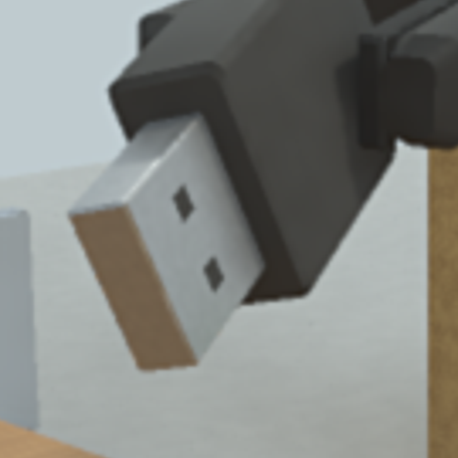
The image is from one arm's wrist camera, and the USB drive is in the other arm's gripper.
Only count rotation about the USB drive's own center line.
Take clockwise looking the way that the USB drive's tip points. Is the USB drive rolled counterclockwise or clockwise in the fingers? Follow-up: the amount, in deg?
Clockwise, 15°
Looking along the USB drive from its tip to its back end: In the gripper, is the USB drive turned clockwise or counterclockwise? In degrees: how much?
Counterclockwise, 15°
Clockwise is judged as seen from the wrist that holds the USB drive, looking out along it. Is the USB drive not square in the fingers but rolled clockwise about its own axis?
Yes
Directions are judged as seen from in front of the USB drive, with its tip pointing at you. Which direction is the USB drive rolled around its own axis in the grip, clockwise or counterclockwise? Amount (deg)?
Counterclockwise, 15°
